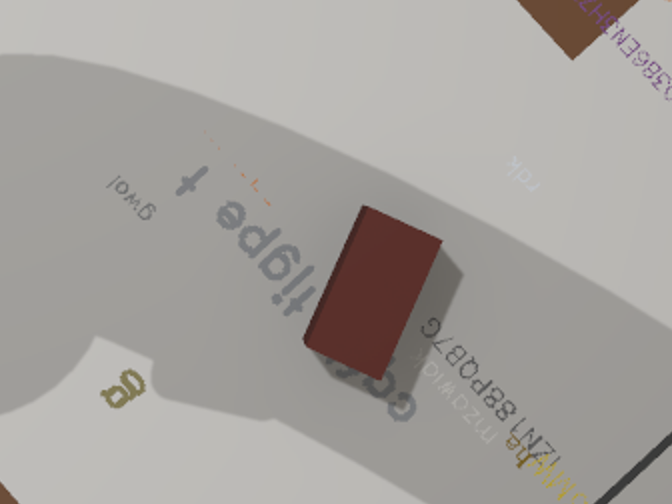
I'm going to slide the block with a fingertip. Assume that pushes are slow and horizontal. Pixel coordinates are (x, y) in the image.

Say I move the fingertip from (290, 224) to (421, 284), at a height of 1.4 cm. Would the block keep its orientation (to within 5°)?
No.

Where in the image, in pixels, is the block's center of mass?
(371, 290)

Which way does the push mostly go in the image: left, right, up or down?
right
